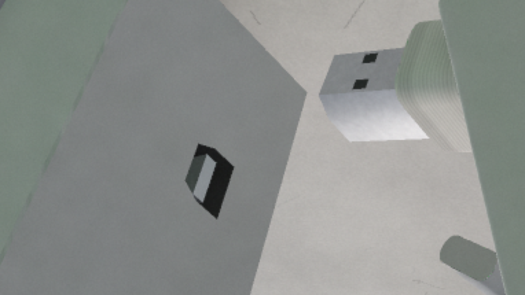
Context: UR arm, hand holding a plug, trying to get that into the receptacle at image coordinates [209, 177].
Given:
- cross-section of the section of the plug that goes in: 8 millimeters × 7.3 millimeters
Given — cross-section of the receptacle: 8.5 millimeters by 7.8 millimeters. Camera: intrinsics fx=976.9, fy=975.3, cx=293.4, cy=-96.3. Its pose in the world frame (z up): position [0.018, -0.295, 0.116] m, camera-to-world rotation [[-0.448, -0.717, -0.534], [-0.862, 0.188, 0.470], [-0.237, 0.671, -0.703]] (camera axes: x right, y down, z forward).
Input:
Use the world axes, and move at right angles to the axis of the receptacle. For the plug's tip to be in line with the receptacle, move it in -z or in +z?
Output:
-z

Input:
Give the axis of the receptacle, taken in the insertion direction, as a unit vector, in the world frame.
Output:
[-0.15, 0.99, 0.00]

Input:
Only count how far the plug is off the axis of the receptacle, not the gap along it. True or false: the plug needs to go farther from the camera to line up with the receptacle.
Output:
True

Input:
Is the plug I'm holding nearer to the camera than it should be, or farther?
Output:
It's nearer than it should be.

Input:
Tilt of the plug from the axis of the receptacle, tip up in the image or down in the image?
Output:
Up

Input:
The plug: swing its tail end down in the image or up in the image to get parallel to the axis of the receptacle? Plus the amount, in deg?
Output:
6.8 deg up

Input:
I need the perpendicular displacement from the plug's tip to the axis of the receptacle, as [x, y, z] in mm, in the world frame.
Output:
[-12.1, -1.8, -1.8]

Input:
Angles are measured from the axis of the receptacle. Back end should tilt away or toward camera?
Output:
away

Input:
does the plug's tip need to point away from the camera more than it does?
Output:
no

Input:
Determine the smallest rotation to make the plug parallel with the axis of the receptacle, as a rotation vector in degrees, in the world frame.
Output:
[8, 1, 1]
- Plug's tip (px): x=341, y=94
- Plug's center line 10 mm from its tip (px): x=414, y=88
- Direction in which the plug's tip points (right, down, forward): [-0.76, 0.18, 0.62]
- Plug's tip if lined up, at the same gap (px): x=399, y=141
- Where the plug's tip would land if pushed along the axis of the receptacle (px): x=148, y=138
